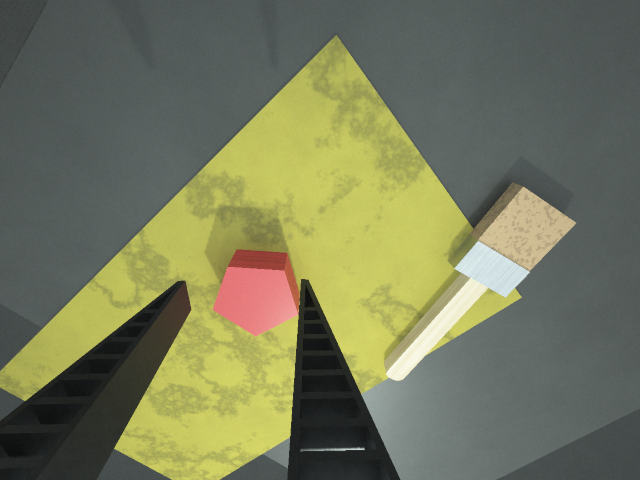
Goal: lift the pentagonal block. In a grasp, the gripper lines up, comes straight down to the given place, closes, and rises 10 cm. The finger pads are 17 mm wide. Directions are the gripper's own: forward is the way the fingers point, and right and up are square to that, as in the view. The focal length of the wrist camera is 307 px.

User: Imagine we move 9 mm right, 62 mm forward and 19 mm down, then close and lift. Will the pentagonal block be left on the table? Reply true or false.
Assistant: true

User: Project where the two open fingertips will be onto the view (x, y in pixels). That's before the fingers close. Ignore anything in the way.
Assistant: (238, 268) and (317, 267)
